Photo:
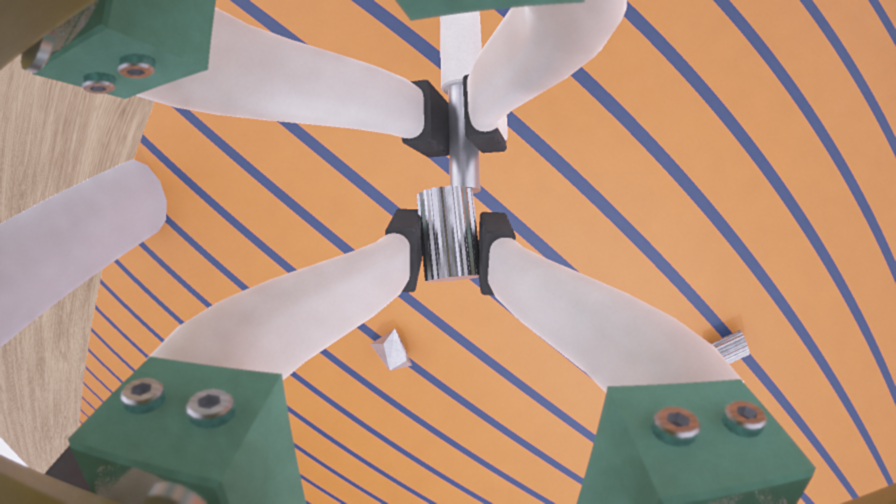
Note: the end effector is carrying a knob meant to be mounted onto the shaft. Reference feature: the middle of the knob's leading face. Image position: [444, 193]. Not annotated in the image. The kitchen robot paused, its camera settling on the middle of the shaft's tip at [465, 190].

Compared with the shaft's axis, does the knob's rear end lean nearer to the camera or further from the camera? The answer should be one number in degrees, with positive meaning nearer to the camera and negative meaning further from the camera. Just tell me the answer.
1

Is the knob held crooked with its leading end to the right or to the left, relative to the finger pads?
left

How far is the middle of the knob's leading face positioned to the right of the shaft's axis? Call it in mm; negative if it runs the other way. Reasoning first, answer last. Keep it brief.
Leading end at [444, 193], shaft at [465, 190]
Gap along the axis ≈ 0.8 mm
Pushed straight on, it lands at [444, 190]
Its miss has a component of 20.7 px to the left
Scale that way ≈ 3.64 px/mm
Offset = 20.7 / 3.64 = 5.7 mm
=> -5.7

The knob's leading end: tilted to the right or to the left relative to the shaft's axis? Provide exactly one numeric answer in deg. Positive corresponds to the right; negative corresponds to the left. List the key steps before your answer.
Leading end at [444, 193]
20 mm back along its center line: [452, 265]
If it were straight, that would be at [445, 266]
The difference has a component of 6.2 px to the right
At about 3.74 px/mm, that's 6.2 / 3.74 = 1.7 mm
Its rear end leans asin(1.7 / 20) = 5° that way, so its leading end points to the left
=> -5

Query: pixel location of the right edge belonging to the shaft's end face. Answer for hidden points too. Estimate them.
[480, 190]

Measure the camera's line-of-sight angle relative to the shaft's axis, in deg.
76°

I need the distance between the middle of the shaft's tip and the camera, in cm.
13.0 cm

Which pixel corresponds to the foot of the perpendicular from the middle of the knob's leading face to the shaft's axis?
[465, 193]
